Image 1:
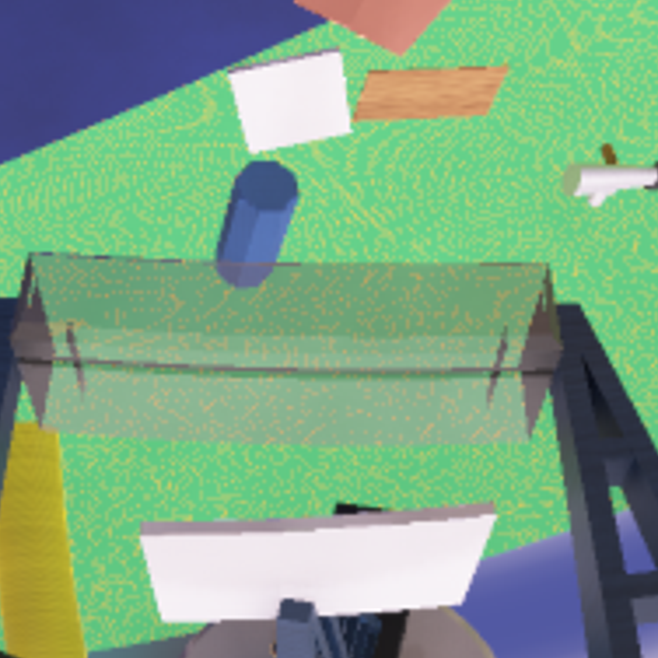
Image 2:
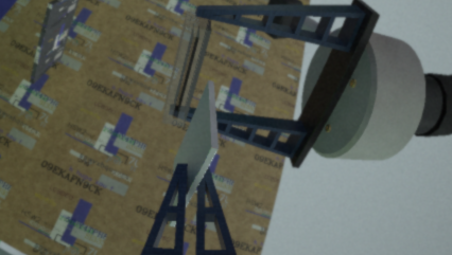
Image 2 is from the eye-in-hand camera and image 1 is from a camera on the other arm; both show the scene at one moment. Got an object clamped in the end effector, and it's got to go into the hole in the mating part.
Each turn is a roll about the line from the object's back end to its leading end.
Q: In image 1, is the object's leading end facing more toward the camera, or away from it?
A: toward
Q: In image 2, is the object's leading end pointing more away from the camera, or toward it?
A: away
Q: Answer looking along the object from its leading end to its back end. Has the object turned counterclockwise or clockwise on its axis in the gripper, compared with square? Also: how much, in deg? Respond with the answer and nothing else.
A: 17 degrees counterclockwise
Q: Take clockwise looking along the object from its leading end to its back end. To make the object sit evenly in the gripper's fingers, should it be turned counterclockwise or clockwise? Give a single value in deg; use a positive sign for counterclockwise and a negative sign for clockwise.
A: -17
